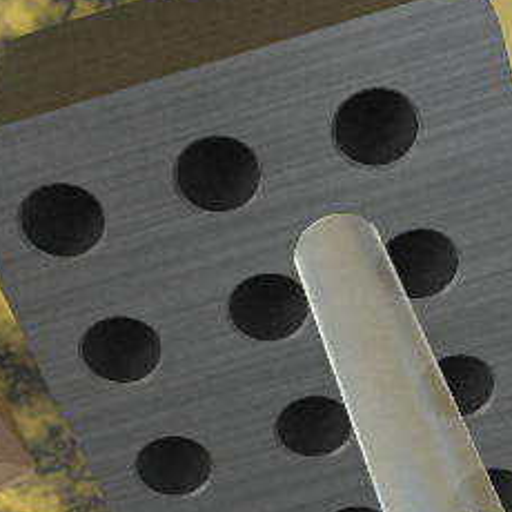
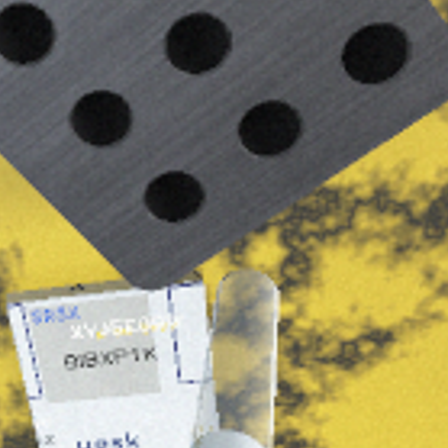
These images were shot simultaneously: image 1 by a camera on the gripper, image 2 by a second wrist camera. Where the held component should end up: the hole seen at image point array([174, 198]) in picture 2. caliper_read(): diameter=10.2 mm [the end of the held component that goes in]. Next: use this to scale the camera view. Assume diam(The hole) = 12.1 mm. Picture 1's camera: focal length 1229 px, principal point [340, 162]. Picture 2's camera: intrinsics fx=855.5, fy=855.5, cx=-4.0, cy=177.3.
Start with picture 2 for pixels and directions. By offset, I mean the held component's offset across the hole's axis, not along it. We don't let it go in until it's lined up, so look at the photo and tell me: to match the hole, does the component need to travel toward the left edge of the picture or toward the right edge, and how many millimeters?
Toward the left edge, 8 mm
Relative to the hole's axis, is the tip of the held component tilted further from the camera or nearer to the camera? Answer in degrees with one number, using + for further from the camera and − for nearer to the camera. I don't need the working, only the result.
+9
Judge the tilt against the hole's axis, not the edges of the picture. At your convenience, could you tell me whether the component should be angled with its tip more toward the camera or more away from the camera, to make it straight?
Toward
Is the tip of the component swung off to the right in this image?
Yes.
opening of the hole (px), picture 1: [376, 129]
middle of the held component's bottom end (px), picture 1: [335, 244]
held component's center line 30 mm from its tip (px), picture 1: [413, 437]
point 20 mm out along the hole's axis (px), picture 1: [391, 193]
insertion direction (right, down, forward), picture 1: [-0.07, -0.43, 0.90]
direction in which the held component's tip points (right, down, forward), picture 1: [-0.25, -0.57, 0.78]
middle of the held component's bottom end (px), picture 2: [247, 292]
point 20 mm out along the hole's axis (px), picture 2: [186, 249]
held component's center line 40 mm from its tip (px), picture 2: [231, 444]
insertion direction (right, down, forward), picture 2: [0.07, -0.46, 0.88]
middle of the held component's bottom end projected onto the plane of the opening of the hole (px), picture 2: [214, 191]
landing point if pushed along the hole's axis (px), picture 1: [319, 119]
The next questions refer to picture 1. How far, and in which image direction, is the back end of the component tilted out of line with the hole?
9° to the right
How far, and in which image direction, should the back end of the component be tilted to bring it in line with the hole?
9° to the left
